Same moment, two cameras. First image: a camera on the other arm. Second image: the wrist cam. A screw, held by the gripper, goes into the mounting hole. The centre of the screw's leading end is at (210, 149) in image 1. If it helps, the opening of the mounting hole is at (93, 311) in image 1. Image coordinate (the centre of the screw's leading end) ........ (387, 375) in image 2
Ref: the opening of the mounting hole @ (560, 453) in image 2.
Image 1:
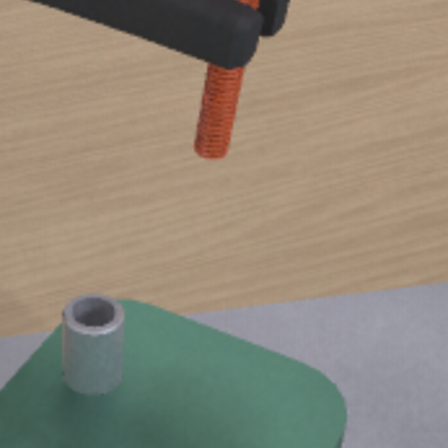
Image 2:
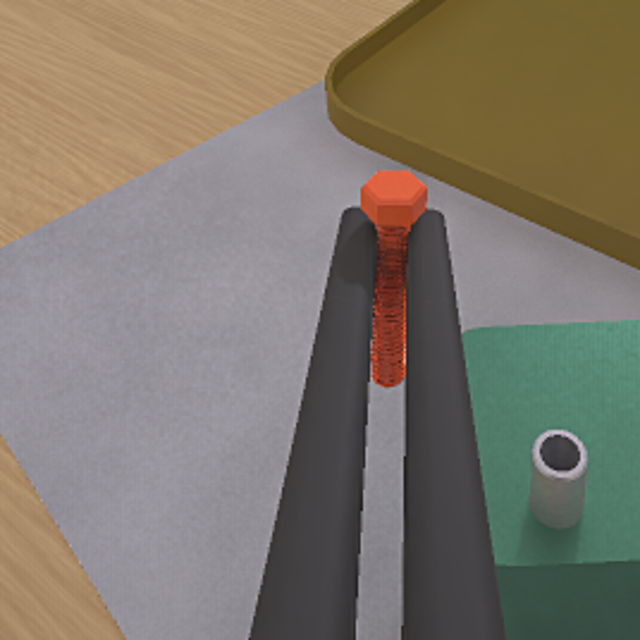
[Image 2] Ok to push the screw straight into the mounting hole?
No. Swing the screw's tail end 3° left and 7° towards the camera, pivoting on its tip. Shift the screw 30.7 mm right and 1.7 mm towards the camera. Then push it straight in.
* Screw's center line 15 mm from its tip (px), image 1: (224, 78)
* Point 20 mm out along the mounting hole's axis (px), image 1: (95, 212)
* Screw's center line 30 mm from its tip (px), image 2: (392, 232)
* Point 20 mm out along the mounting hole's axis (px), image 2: (565, 375)
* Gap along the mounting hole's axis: 15.9 mm
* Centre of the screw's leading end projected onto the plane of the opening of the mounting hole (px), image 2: (390, 435)
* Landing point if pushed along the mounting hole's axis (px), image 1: (204, 224)
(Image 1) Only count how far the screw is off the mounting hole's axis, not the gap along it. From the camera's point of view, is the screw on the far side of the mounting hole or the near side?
The far side
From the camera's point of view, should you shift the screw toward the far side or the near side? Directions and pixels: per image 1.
The near side
